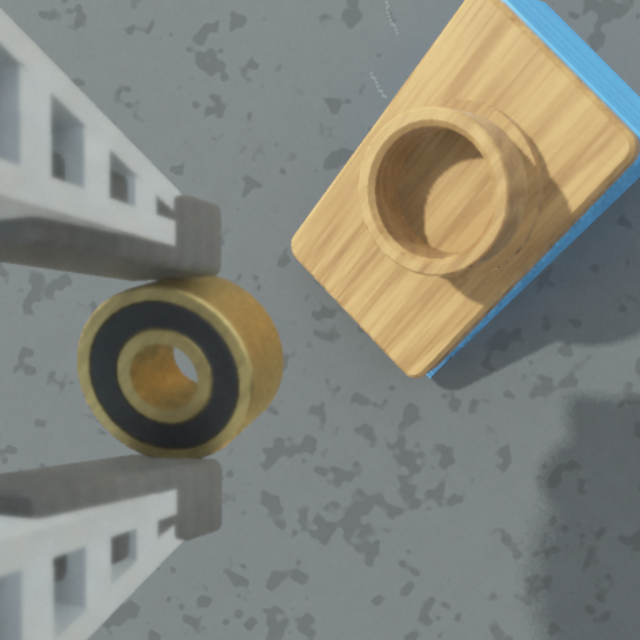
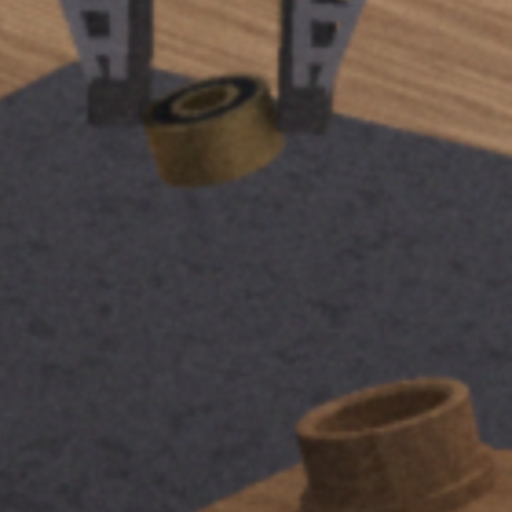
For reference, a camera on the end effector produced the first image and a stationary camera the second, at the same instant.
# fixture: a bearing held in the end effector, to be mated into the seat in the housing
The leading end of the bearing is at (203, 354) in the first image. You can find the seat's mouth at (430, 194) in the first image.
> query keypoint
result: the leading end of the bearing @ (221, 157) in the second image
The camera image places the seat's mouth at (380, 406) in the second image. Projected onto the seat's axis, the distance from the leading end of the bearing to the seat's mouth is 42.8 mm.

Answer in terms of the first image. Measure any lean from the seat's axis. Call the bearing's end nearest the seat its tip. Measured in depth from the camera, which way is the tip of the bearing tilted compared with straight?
Away from the camera
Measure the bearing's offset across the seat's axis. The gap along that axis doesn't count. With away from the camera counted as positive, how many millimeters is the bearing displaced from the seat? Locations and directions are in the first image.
18.3 mm
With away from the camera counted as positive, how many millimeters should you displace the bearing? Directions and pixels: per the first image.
-18.3 mm
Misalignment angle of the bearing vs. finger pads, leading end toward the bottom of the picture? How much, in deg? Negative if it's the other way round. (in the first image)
-15.6
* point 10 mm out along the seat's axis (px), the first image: (404, 196)
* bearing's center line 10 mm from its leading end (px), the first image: (166, 376)
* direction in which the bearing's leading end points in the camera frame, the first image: [0.09, -0.28, 0.96]
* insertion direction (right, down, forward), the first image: [0.36, -0.27, 0.89]
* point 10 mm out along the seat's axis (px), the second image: (366, 346)
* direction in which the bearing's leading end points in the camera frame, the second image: [0.22, 0.91, 0.36]
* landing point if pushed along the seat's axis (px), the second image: (280, 404)
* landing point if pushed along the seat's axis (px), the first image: (362, 298)
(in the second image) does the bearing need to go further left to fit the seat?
no
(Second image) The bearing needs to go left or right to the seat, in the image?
Right
